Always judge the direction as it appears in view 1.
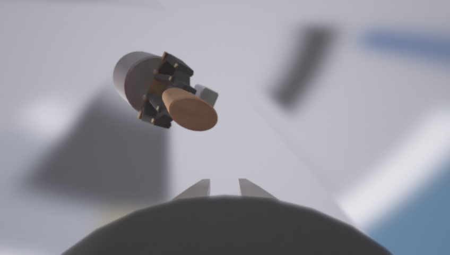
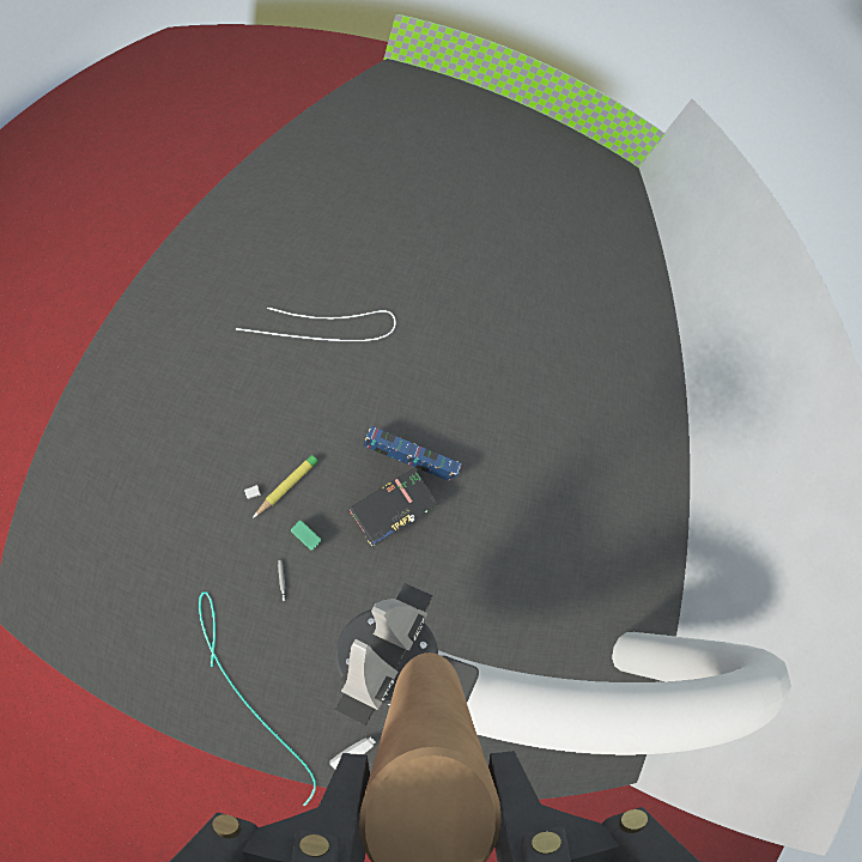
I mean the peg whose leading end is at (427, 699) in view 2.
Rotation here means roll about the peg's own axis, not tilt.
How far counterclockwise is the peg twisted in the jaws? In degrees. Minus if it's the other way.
3.3
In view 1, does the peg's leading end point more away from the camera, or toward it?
Toward
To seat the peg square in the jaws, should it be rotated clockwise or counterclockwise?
Clockwise
